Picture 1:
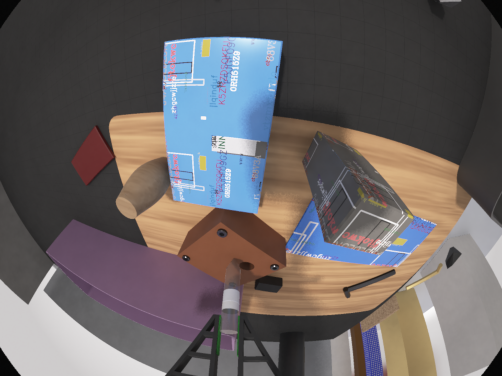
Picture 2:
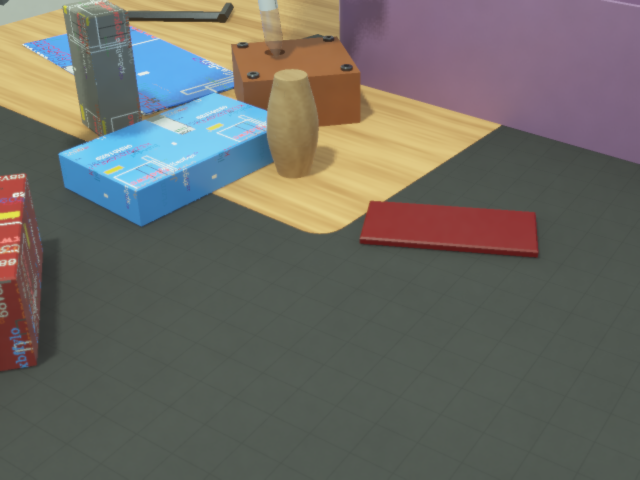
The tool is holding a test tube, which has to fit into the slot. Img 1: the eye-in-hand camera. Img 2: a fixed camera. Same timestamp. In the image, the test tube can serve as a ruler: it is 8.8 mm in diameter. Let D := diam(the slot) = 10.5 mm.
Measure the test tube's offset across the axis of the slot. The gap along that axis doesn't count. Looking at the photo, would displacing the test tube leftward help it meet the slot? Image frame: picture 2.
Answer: Yes
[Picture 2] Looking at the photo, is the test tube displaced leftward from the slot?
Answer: No
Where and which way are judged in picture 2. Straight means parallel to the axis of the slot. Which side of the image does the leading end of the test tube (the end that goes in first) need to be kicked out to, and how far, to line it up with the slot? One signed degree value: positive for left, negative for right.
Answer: 7°
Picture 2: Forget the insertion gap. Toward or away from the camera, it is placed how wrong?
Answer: Too much toward the camera
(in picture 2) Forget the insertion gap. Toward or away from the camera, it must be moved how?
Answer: Away from the camera
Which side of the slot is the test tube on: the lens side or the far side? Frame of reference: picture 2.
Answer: the lens side
